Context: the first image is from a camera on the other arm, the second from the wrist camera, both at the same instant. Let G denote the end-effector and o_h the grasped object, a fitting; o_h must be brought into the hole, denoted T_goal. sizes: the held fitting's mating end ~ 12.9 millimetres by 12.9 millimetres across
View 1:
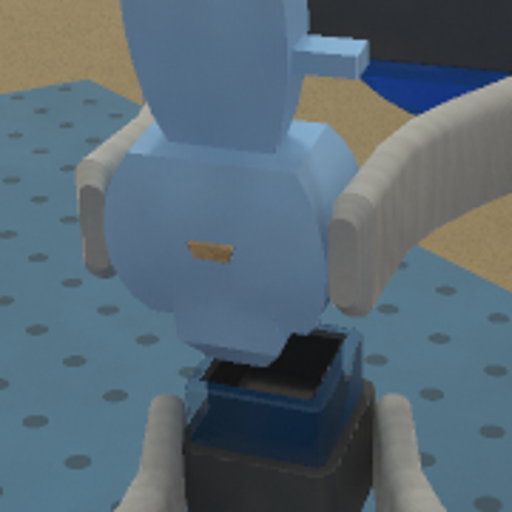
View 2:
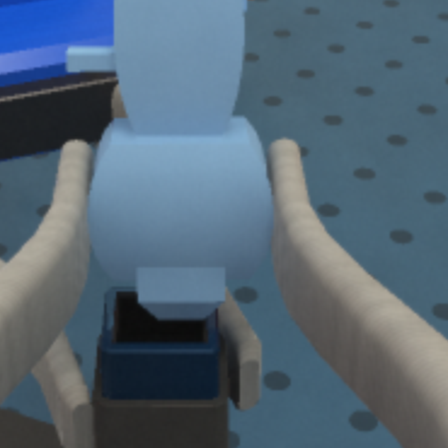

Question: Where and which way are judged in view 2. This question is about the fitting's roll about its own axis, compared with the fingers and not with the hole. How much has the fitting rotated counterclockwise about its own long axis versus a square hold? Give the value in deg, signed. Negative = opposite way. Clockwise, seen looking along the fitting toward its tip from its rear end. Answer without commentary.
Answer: 0
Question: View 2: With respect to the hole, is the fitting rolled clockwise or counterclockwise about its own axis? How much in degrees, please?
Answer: 0°
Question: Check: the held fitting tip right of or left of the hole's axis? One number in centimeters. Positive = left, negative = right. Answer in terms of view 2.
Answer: -0.32
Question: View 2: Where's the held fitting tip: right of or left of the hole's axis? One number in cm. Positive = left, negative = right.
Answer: -0.32
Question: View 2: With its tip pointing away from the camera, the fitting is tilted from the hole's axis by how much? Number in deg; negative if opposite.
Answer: -3
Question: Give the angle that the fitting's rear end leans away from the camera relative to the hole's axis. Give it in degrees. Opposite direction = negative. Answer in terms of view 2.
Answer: 3
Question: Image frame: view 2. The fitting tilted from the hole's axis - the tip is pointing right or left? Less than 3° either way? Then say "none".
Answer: none
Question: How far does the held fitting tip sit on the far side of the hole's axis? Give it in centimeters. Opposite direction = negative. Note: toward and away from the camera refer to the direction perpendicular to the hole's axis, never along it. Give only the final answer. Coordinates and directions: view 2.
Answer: 0.04
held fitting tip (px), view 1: (249, 346)
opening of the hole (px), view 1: (275, 356)
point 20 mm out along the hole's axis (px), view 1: (266, 216)
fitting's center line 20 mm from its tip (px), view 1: (235, 210)
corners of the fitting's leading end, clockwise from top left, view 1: (233, 325), (284, 334), (265, 367), (213, 358)
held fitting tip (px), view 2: (181, 308)
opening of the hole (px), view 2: (160, 316)
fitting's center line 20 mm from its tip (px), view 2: (180, 190)
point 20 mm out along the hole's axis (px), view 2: (158, 202)
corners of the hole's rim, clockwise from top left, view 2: (119, 293), (202, 293), (204, 341), (115, 341)
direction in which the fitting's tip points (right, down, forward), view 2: [0.02, 0.95, 0.31]
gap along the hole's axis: 0.13 cm
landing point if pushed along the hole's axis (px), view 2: (181, 315)
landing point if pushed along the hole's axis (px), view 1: (250, 354)
